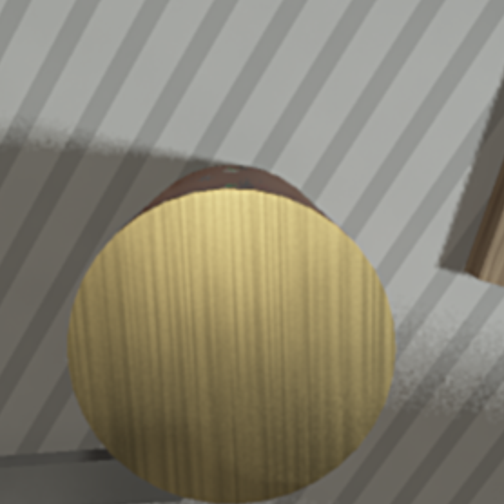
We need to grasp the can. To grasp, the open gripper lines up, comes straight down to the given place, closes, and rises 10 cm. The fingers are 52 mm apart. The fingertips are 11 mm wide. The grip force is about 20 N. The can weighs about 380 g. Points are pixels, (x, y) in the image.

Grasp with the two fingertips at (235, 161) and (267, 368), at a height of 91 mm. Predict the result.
A finger hits the can on the way in.
